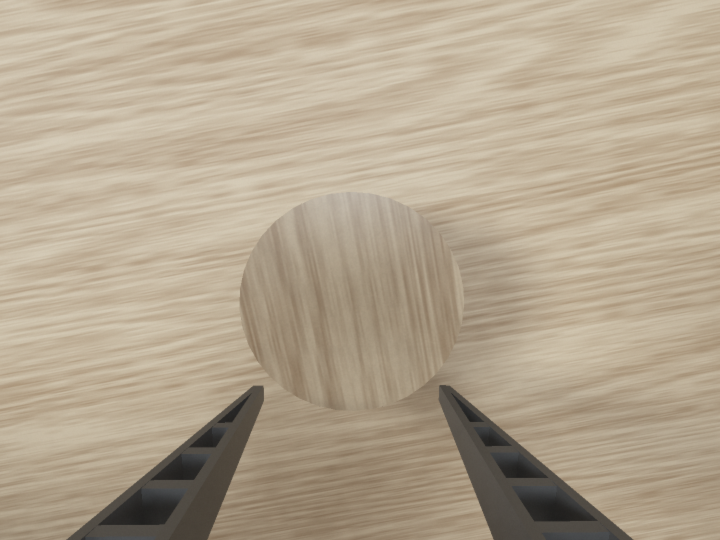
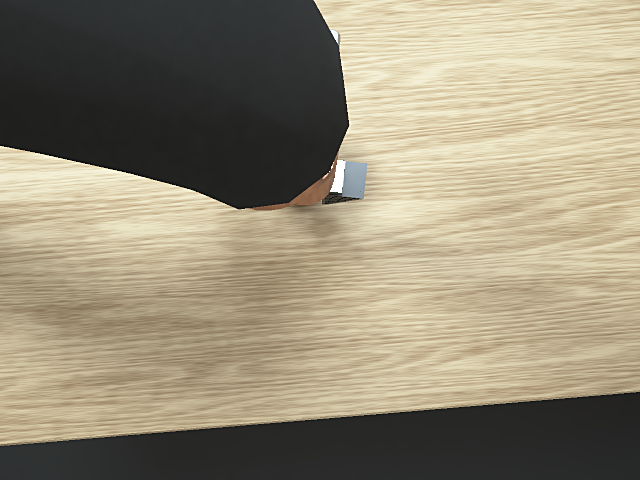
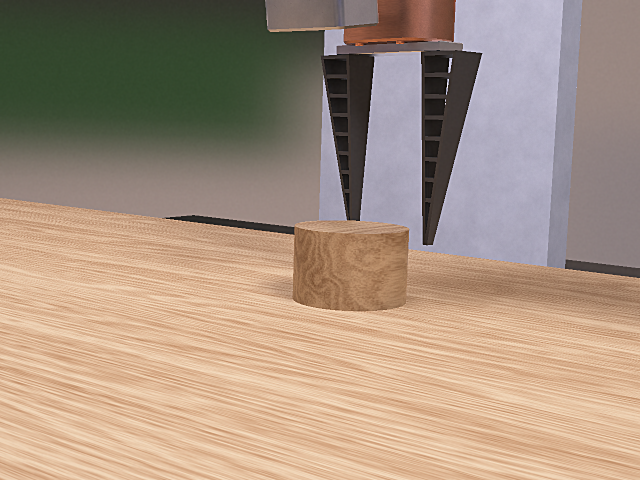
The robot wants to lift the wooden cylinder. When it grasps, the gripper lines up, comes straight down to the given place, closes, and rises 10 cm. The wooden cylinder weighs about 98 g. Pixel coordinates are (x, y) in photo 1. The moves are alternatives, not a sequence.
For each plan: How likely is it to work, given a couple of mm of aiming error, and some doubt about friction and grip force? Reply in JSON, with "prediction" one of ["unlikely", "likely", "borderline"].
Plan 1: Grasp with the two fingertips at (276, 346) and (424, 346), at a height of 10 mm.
{"prediction": "borderline"}
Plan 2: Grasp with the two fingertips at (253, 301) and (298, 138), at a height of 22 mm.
{"prediction": "unlikely"}
